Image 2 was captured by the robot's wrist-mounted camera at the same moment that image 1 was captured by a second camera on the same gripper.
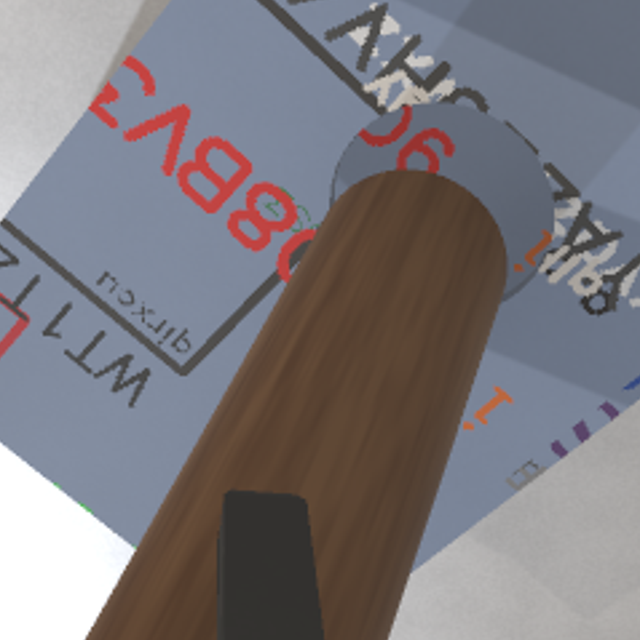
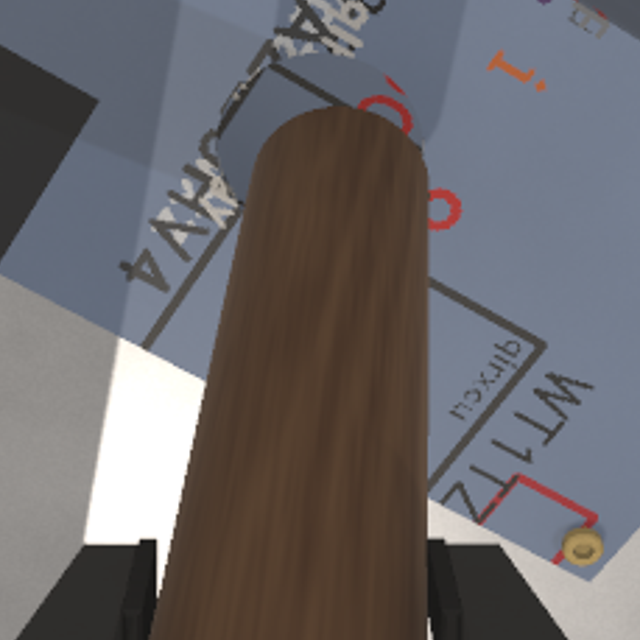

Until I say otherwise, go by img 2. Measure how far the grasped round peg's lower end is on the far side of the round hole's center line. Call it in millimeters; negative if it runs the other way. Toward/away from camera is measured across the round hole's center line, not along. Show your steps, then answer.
Img 2: tip at (340, 188), round hole at (319, 149)
Img 1: tip at (410, 264), round hole at (440, 214)
Let g be the gap along the axis, d the offset away from img 2's camera, and s the offset to the right in img 2
s ≈ 2.7 mm
In img 2 it looks 5.0 mm out along the axis: 0.42 g + 0.91 d - 0.01 s = 5.0
In img 1 it looks -1.0 mm across the axis (right is positive): -0.98 d + 0.19 s = -1.0
Solving: g = 8.6 mm, d = 1.5 mm
Answer: 1.5
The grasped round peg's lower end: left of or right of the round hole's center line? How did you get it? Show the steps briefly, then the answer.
Tip at (340, 188), round hole at (319, 149)
Gap along the axis ≈ 8.5 mm
Pushed straight in, it lands at (339, 160)
Its miss has a component of 20.0 px right
Scale that way ≈ 7.46 px/mm
Offset = 20.0 / 7.46 = 2.7 mm
Answer: Right
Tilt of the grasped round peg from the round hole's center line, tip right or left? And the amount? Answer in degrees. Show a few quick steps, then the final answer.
Tip at (340, 188)
50 mm back along its center line: (316, 401)
If it were straight, that would be at (345, 402)
The difference has a component of 29.1 px left
At about 9.65 px/mm, that's 29.1 / 9.65 = 3.0 mm
Its rear end leans asin(3.0 / 50) = 3° that way, so its tip points right
Answer: Right, 3°
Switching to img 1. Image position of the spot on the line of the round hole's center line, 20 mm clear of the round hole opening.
(407, 294)
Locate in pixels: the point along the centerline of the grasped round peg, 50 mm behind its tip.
(313, 482)
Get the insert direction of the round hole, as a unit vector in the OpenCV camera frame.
[0.25, -0.67, 0.70]
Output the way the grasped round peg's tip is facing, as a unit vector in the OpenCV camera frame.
[0.24, -0.62, 0.74]
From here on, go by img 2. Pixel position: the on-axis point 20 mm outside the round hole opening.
(319, 218)
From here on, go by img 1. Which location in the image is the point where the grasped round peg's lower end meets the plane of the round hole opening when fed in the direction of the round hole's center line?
(424, 231)
